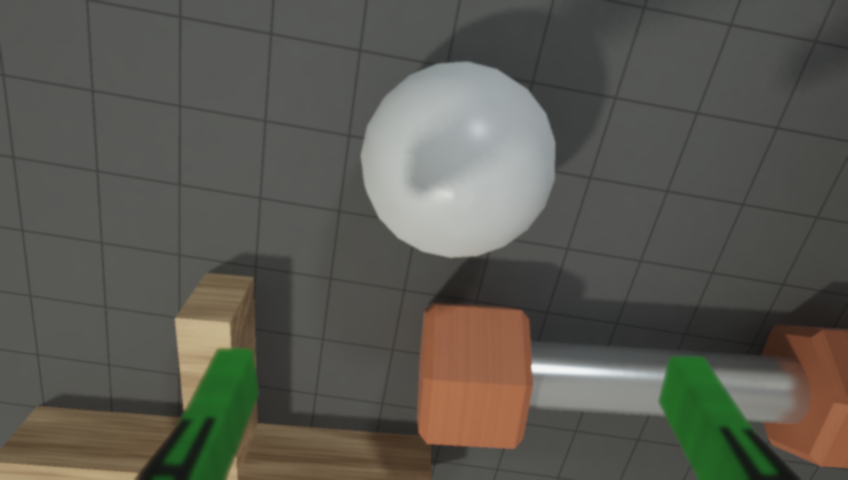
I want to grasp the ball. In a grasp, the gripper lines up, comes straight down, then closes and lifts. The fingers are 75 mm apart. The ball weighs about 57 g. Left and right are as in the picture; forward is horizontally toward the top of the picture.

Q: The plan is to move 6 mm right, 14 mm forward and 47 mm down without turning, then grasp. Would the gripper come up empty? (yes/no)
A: yes

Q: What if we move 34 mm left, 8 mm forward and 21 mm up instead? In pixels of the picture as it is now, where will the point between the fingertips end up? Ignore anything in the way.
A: (235, 426)

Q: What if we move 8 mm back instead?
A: (458, 409)
